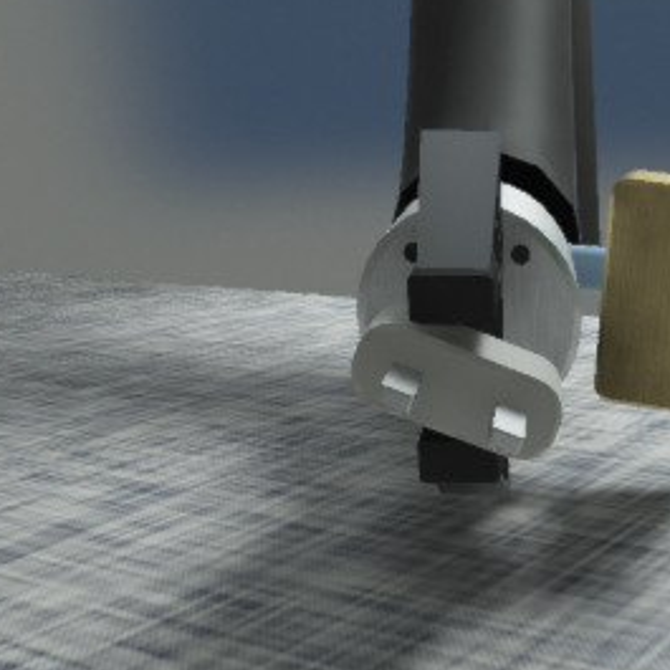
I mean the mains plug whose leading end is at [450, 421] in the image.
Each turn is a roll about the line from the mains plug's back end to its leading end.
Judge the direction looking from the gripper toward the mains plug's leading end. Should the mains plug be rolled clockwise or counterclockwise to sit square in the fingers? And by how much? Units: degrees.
21 deg clockwise

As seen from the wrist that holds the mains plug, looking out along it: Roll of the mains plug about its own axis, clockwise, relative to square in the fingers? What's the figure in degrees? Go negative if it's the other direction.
-21
